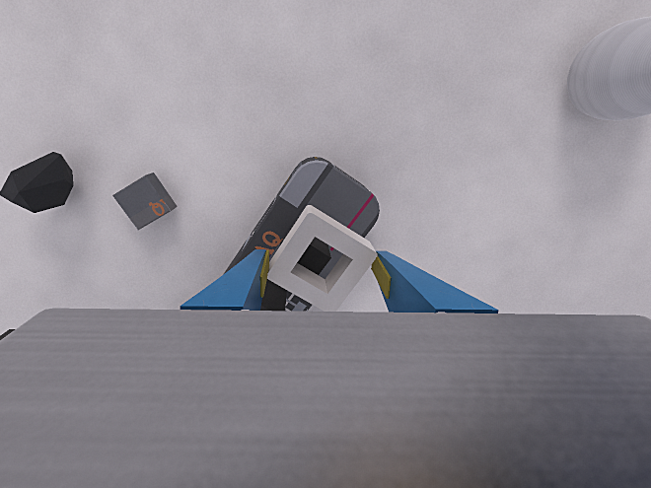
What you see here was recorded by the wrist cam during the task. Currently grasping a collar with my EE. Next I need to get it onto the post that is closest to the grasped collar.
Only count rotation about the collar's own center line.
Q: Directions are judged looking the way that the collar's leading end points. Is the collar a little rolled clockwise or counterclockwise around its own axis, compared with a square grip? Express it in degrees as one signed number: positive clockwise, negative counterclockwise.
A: 32

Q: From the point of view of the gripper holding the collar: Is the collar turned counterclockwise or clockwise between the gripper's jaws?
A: Clockwise

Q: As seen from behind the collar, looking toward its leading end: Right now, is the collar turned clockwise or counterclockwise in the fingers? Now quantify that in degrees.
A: Clockwise, 32°
